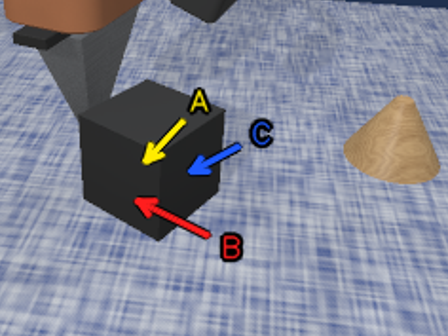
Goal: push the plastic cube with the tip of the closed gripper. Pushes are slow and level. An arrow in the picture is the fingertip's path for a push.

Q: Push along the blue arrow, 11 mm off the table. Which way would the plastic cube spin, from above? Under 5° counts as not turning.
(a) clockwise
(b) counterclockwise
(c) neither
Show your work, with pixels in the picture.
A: The push goes from (238, 146) to (191, 171).
In the picture, it goes mostly left.
The center of mass is at (152, 155). Projected to the push's height, it's at (152, 178).
The push's line passes below the center of mass.
Pushing left, below the center of mass, turns it clockwise.
Answer: a
